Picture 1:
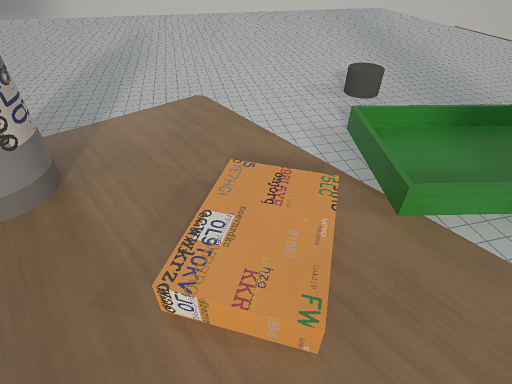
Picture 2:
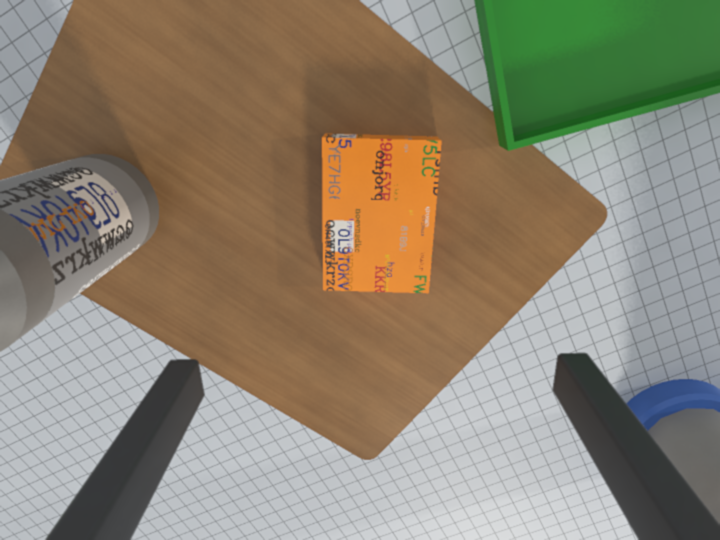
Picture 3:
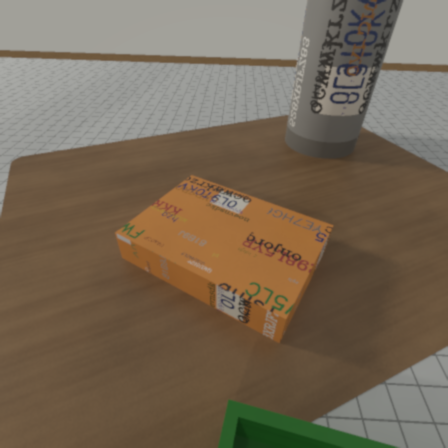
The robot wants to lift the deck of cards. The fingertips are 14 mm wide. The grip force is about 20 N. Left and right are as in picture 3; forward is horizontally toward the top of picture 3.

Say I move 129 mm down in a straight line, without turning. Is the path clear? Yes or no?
Yes
